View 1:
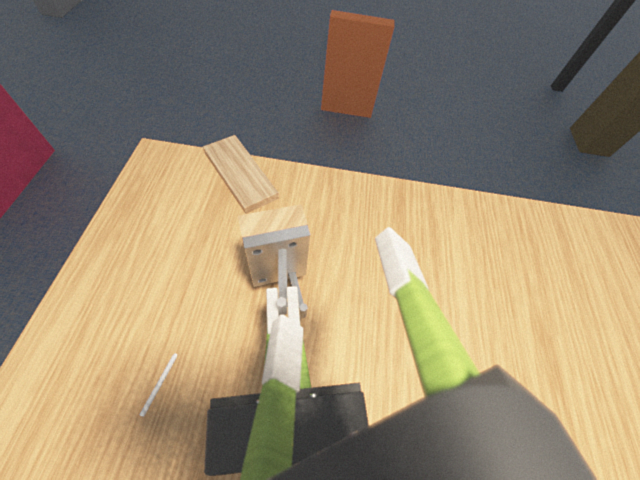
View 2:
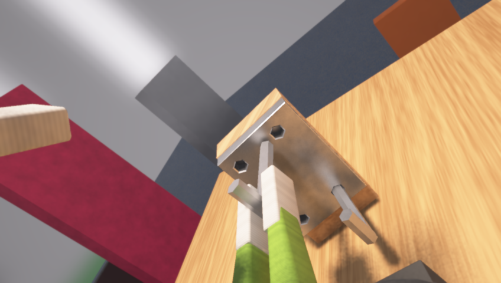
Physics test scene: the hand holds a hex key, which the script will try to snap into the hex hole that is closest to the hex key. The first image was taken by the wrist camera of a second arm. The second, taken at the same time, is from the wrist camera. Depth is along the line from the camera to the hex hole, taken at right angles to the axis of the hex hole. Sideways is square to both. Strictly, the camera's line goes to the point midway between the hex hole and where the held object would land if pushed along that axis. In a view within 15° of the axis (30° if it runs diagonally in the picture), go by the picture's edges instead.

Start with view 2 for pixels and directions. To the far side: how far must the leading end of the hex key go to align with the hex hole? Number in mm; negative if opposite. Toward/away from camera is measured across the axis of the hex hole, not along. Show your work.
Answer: View 2: tip at x=266, y=145, hex hole at x=277, y=132
View 1: tip at x=282, y=250, hex hole at x=292, y=244
Let g be the gap along the axis, d the offset away from view 2's camera, and s the offset to the right in view 2
s ≈ -8.6 mm
In view 2 it looks 4.4 mm out along the axis: 0.39 g + 0.92 d + 0.06 s = 4.4
In view 1 it looks 2.1 mm out along the axis: 0.87 g + 0.41 d + 0.25 s = 2.1
Solving: g = 3.0 mm, d = 4.1 mm
Answer: -4.1

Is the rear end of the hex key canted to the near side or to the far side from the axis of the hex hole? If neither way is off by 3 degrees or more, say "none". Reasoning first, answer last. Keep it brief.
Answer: Tip at x=266, y=145
20 mm back along its center line: x=265, y=166
If it were straight, that would be at x=271, y=161
The difference has a component of 3.2 px to the far side
At about 1.71 px/mm, that's 3.2 / 1.71 = 1.9 mm
Its rear end leans asin(1.9 / 20) = 5° that way, so its tip points to the near side
Answer: far side
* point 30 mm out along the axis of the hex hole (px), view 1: x=301, y=276
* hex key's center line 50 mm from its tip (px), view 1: x=282, y=307
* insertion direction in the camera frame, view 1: [-0.28, -0.83, 0.48]
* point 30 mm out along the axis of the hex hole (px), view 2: x=287, y=154
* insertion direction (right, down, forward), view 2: [-0.08, -0.38, 0.92]
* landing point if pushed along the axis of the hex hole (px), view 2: x=266, y=143
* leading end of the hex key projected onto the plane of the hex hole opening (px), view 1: x=281, y=247

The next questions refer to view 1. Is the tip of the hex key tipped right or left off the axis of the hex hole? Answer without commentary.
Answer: right
